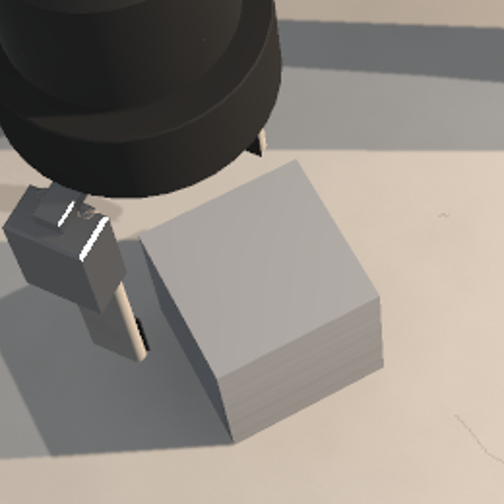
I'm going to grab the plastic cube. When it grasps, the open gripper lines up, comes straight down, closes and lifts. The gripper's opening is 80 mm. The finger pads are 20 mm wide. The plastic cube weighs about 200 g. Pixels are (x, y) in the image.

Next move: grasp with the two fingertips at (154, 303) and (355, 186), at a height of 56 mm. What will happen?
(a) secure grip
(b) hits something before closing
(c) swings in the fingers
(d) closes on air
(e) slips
a
